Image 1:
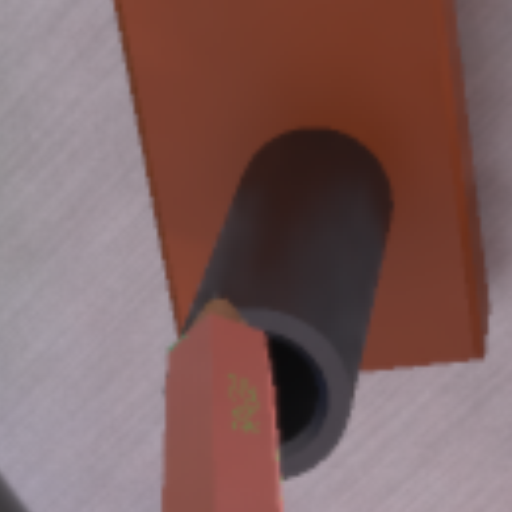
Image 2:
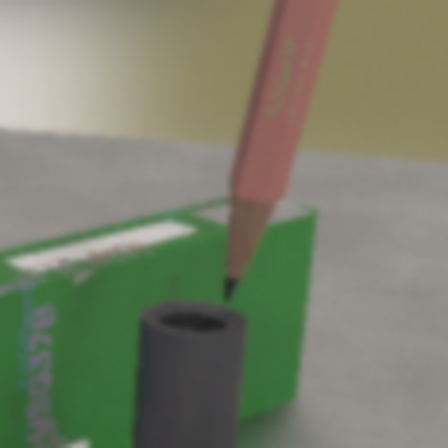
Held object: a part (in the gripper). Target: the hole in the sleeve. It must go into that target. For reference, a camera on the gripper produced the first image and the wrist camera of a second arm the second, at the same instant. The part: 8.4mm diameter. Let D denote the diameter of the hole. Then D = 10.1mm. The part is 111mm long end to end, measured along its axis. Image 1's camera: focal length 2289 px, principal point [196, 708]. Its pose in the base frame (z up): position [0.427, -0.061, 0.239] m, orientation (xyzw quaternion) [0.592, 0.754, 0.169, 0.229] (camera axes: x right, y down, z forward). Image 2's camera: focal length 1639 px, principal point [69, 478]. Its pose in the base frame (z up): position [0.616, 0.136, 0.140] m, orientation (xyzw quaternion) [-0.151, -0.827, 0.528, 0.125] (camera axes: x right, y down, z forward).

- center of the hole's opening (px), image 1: [257, 397]
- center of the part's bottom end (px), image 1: [218, 298]
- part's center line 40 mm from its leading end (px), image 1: [223, 478]
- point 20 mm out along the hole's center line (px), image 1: [225, 505]
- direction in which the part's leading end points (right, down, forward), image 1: [0.00, -0.46, 0.89]
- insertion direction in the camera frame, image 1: [0.14, -0.53, 0.84]
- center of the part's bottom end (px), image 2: [226, 301]
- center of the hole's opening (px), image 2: [193, 317]
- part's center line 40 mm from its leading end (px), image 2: [296, 38]
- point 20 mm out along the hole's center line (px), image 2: [204, 182]
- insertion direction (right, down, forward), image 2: [-0.05, 0.91, 0.41]
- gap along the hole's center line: 0 mm
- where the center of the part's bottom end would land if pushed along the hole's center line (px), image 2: [226, 302]
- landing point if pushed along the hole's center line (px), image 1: [218, 297]
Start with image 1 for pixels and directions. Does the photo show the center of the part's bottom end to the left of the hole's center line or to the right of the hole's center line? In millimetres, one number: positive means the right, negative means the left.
-6
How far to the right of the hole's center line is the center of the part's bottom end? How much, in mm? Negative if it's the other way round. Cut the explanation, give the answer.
-6
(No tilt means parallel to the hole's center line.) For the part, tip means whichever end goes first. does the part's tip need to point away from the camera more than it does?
no
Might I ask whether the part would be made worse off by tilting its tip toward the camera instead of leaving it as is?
No
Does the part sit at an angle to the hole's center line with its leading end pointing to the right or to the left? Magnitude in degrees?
left, 6.6°
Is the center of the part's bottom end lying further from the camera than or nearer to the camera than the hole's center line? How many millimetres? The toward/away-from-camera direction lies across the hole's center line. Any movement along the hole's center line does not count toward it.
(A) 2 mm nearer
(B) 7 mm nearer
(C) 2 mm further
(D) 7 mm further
B
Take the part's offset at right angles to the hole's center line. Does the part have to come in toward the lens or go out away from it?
out
